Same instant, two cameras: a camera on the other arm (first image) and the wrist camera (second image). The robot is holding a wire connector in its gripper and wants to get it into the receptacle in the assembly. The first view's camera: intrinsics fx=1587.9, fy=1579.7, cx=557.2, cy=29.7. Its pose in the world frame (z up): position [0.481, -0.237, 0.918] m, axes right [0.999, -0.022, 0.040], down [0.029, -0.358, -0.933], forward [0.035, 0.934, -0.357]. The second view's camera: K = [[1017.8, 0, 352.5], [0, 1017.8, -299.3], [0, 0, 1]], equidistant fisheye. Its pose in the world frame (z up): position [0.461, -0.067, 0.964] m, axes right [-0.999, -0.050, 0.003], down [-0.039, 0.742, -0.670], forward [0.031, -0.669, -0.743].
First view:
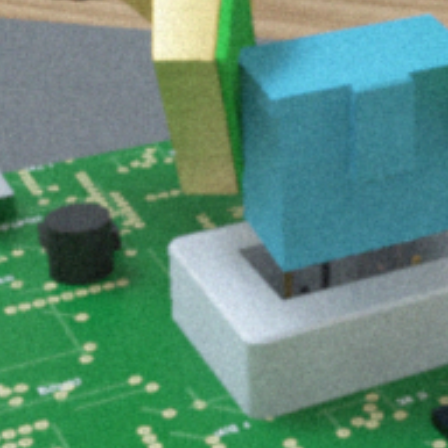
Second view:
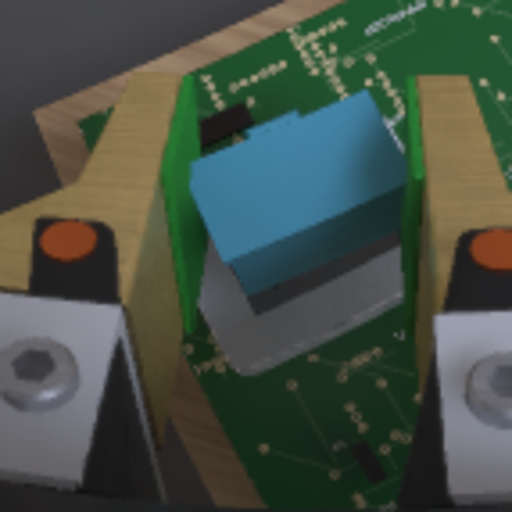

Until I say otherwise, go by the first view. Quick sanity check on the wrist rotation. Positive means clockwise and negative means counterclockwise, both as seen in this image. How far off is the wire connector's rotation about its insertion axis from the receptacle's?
2°
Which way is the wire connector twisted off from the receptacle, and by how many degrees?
Clockwise, 2°
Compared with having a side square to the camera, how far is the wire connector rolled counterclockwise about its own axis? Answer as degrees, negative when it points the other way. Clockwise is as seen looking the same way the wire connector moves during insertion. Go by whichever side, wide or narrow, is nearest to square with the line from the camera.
23
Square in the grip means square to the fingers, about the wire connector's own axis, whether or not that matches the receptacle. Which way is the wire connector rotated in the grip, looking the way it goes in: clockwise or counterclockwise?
counterclockwise
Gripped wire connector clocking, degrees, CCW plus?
+26°
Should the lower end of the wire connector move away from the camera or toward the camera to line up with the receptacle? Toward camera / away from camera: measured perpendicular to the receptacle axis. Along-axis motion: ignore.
Away
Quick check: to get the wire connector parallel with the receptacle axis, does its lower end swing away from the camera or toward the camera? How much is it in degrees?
Toward, 4 degrees
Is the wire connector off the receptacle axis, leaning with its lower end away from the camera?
Yes
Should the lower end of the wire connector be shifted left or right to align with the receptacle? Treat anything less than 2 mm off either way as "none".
none
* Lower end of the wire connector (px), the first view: (356, 223)
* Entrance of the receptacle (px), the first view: (352, 250)
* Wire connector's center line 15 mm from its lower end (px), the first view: (356, 92)
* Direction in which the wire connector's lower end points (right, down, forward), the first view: [-0.05, 0.91, 0.41]
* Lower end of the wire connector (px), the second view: (305, 225)
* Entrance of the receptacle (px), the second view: (310, 239)
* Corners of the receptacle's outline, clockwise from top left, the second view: (213, 234), (362, 163), (408, 241), (256, 316)
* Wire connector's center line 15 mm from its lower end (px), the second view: (299, 186)
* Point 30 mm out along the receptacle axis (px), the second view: (299, 176)
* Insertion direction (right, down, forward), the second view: [0.00, 0.67, 0.74]
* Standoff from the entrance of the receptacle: 3.7 mm
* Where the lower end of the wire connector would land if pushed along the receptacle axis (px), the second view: (306, 231)
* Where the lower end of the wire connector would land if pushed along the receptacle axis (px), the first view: (357, 255)
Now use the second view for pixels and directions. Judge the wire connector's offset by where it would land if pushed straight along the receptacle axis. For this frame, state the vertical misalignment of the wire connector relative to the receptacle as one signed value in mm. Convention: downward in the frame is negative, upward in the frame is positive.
+1.0 mm
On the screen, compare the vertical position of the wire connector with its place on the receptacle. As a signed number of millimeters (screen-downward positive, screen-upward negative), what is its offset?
-1.0 mm
